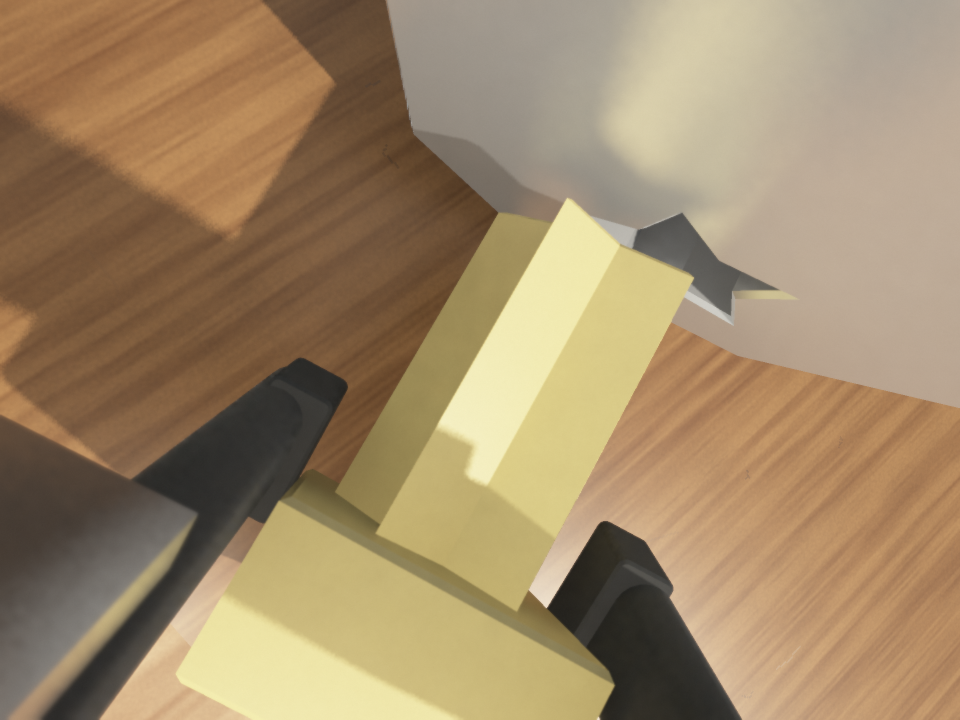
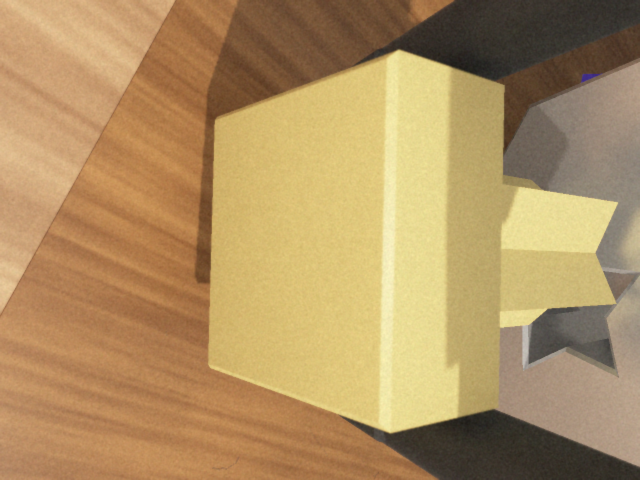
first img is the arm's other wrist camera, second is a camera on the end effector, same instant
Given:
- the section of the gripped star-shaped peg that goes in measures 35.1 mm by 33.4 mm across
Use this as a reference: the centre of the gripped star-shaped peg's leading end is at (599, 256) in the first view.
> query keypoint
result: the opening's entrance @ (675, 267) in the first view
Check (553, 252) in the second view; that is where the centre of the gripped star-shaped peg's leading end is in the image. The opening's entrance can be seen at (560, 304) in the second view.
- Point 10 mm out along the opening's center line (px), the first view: (649, 318)
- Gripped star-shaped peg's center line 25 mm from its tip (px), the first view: (525, 389)
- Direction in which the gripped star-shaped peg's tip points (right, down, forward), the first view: [0.49, -0.86, 0.15]
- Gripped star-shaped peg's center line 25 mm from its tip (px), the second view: (488, 249)
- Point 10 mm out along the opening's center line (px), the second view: (537, 307)
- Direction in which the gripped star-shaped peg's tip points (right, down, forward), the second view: [0.79, 0.03, 0.61]
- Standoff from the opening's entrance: 6 mm
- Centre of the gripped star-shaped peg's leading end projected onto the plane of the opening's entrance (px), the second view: (566, 252)
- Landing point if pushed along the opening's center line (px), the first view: (614, 227)
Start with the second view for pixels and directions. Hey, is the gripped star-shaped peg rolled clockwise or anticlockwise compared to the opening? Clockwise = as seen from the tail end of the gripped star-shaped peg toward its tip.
Anticlockwise
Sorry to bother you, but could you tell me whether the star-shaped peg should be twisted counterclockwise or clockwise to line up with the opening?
Clockwise
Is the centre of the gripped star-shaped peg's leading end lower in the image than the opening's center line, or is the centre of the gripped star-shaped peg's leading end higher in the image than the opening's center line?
Higher
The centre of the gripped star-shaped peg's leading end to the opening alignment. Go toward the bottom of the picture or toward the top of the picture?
Down
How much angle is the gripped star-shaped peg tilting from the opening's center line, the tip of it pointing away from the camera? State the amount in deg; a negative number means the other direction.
1
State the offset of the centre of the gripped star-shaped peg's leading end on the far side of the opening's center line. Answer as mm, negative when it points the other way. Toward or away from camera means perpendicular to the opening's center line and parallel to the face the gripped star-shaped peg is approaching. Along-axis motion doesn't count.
-3
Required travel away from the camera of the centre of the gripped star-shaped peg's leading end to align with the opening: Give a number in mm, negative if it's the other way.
3
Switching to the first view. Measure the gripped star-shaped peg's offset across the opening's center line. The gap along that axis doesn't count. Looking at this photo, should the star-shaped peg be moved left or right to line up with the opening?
It should be moved right.
